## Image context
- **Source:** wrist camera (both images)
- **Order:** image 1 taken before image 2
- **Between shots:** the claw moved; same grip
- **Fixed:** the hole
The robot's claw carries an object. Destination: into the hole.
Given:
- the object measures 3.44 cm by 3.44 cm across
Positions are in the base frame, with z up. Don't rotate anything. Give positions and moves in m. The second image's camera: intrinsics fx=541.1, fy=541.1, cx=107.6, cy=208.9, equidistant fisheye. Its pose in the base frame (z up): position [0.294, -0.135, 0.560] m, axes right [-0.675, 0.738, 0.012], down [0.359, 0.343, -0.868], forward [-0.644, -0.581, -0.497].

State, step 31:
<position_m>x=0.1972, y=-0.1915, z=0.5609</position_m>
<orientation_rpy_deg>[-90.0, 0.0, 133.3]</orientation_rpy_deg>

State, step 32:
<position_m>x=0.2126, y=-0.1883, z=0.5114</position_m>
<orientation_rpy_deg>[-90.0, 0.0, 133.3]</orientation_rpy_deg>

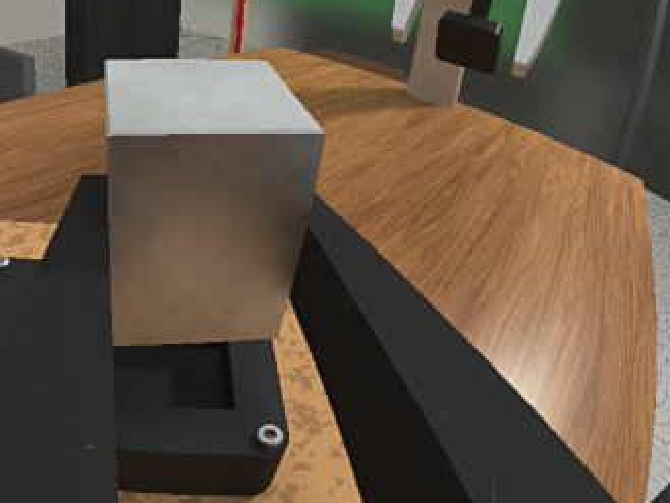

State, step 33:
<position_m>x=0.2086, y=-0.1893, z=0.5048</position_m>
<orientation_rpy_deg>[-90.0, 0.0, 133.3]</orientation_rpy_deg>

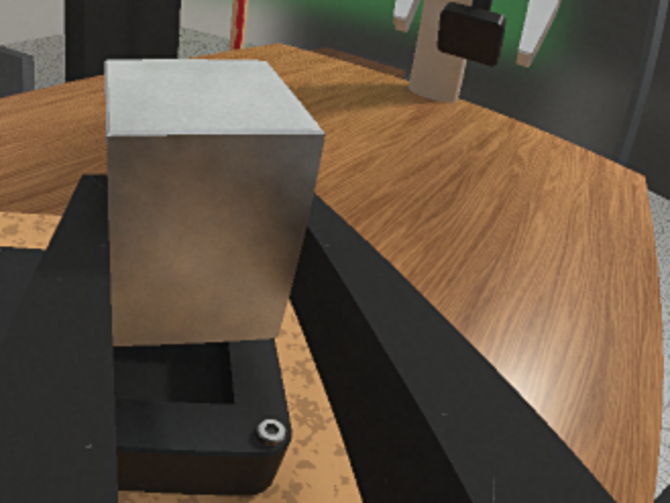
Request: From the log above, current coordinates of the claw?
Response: x=0.2086, y=-0.1893, z=0.5048
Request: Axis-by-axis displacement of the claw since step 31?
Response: x=0.0114, y=0.0022, z=-0.0561
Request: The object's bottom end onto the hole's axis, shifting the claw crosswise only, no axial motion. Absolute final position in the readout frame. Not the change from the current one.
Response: x=0.2107, y=-0.1936, z=0.5048
